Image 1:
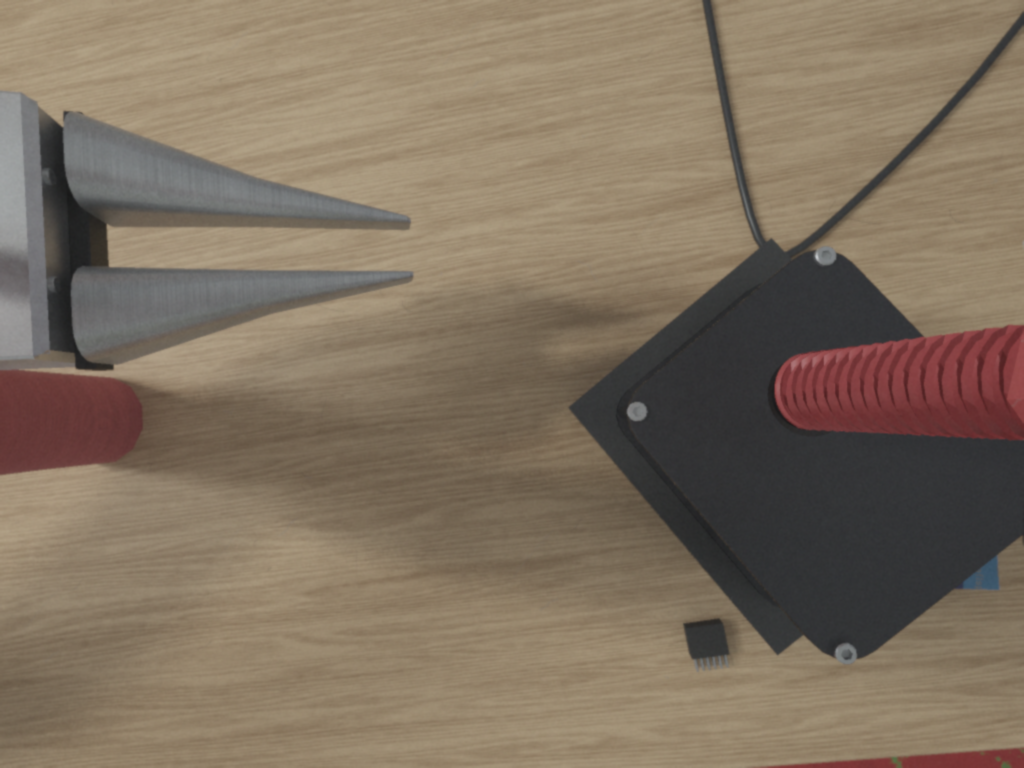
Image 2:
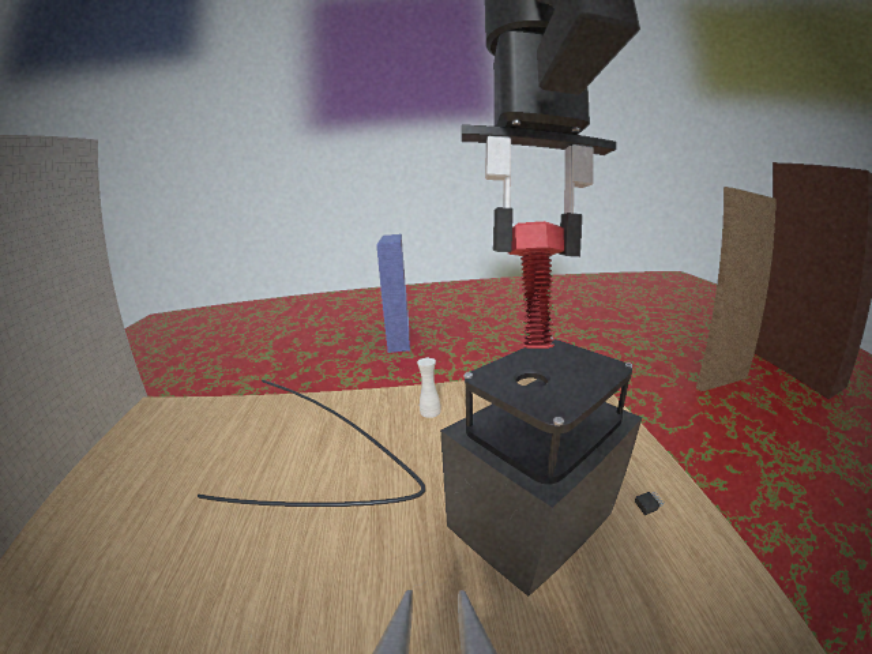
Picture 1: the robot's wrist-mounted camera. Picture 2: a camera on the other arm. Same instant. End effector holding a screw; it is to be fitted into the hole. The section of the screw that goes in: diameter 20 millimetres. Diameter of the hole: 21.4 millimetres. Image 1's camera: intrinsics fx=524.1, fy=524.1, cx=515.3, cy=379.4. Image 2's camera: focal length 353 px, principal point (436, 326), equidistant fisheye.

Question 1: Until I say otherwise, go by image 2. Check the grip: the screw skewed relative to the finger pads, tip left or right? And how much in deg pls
4° right

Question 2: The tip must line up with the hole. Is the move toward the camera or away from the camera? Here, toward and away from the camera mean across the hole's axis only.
Away

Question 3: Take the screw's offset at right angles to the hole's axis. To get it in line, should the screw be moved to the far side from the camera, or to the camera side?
To the far side from the camera, 13 mm.

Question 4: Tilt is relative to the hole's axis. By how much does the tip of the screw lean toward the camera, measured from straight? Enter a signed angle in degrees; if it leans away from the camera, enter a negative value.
18°

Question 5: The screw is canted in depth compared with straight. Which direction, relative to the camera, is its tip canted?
Toward the camera
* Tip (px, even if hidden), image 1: (806, 390)
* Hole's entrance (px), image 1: (810, 395)
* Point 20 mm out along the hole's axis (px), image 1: (844, 392)
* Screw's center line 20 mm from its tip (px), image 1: (874, 388)
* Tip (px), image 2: (538, 346)
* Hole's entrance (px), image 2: (532, 377)
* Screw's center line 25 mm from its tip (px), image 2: (538, 305)
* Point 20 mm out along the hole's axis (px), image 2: (533, 350)
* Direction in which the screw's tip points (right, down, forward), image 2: [0.03, 1.00, 0.03]
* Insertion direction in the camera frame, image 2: [0.06, 0.94, 0.34]
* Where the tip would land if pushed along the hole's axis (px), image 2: (535, 387)
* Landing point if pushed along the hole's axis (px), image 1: (764, 394)
